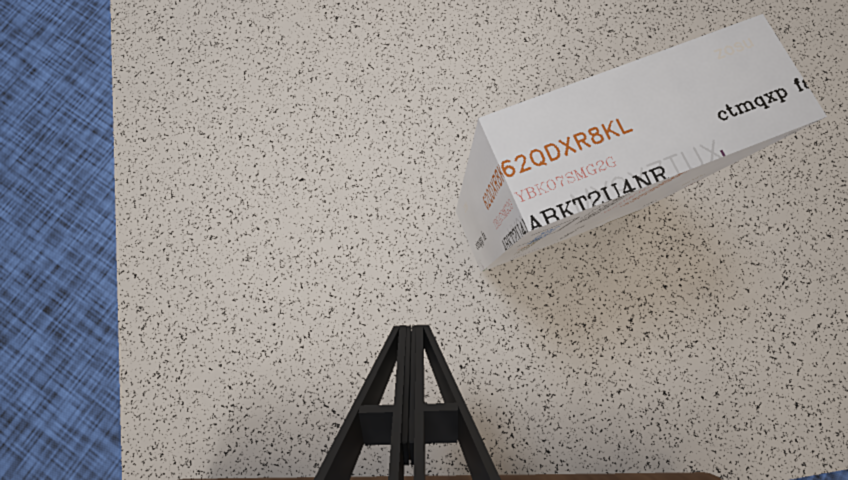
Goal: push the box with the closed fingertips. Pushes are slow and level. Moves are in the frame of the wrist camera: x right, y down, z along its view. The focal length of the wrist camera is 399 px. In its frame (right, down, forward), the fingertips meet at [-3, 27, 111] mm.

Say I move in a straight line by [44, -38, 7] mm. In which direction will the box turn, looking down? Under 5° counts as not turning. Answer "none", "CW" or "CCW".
none
